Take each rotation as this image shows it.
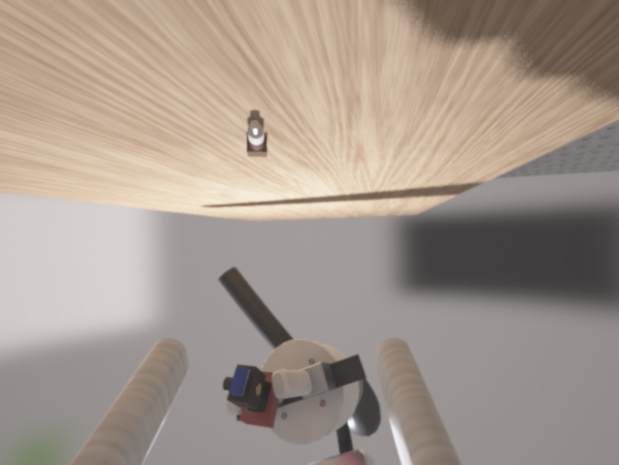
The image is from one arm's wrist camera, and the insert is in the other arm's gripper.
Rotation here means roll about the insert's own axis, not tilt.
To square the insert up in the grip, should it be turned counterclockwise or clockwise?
Counterclockwise
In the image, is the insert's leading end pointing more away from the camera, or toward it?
Toward
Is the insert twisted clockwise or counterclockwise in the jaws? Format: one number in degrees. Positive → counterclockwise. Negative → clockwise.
-20
